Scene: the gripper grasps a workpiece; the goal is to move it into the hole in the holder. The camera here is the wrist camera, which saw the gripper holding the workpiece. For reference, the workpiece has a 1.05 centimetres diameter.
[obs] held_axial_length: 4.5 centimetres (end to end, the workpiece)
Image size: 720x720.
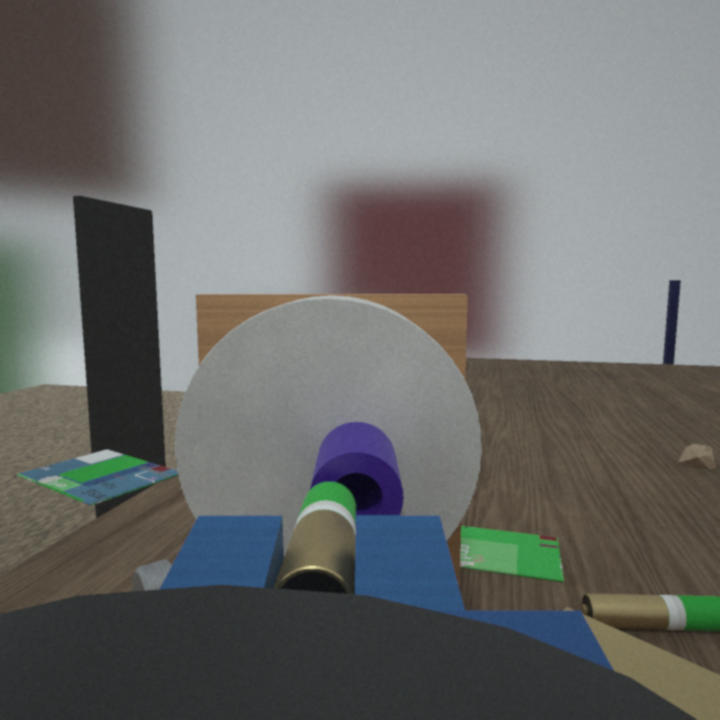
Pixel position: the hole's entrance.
[356, 498]
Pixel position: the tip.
[329, 507]
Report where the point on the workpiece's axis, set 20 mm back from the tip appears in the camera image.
[323, 541]
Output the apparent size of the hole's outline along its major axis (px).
53
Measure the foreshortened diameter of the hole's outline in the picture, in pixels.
50
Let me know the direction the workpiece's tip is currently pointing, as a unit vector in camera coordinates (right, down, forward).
[-0.01, -0.01, 1.00]
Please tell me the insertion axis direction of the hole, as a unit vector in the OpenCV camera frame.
[0.00, -0.14, 0.99]
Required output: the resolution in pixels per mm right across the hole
4.8
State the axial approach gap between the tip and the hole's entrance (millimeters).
4.3
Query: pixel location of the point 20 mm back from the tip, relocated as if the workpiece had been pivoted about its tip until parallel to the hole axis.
[323, 557]
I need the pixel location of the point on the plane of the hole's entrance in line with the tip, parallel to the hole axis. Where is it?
[330, 499]
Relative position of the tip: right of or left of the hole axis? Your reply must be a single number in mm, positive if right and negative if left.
-5.4
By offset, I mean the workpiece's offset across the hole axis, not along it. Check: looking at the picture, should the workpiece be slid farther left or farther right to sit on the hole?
Farther right
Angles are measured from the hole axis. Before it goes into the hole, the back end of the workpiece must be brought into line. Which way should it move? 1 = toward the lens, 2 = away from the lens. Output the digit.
2
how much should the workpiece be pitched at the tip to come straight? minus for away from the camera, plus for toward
+7°
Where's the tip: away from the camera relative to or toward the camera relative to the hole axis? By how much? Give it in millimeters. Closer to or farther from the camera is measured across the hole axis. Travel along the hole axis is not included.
0.6 mm away
